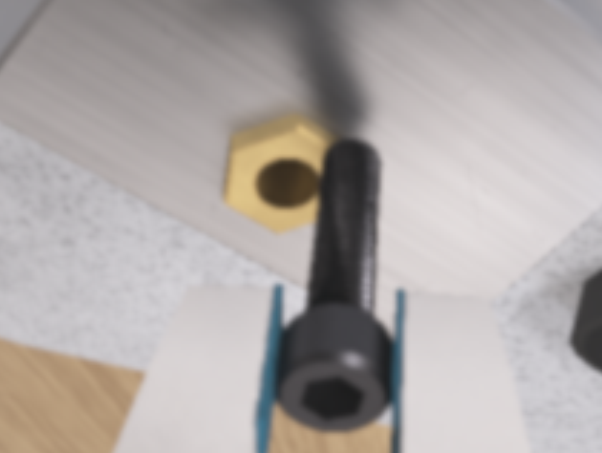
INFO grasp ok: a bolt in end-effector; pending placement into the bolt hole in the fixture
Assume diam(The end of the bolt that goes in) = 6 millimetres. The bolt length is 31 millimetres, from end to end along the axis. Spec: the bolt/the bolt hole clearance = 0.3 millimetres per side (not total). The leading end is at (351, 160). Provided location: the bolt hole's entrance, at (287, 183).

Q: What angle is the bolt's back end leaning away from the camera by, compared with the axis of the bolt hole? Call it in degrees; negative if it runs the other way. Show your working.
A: If it were straight, the bolt would be seen about 37° from end-on
It's seen about 36° from end-on
Its back end leans 37 - 36 = 1° closer to the camera, so its leading end points farther from the camera
Answer: -1
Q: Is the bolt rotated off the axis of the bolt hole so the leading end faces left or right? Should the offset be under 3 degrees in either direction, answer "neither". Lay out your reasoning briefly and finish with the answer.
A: Leading end at (351, 160)
30 mm back along its center line: (333, 386)
If it were straight, that would be at (385, 387)
The difference has a component of 51.6 px left
At about 12.75 px/mm, that's 51.6 / 12.75 = 4.0 mm
Its back end leans asin(4.0 / 30) = 8° that way, so its leading end points right
Answer: Right
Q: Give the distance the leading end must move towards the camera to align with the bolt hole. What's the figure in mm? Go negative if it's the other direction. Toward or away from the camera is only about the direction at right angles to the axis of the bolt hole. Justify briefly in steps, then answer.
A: Leading end at (351, 160), bolt hole at (287, 183)
Gap along the axis ≈ 1.4 mm
Pushed straight in, it lands at (350, 152)
Its miss has a component of 24.3 px closer to the camera
Scale that way ≈ 8.12 px/mm
Offset = 24.3 / 8.12 = 3.0 mm
Answer: -3.0
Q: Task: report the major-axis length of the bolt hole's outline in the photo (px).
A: 66 px
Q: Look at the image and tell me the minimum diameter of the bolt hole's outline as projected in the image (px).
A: 52 px
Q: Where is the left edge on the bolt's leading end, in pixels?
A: (322, 161)
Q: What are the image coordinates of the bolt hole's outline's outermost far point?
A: (291, 209)
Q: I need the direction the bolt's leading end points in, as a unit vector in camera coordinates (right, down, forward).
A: [0.02, -0.65, 0.76]
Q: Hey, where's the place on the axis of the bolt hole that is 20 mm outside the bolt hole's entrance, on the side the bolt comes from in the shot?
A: (298, 323)
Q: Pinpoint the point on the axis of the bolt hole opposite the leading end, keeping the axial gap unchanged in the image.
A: (288, 192)
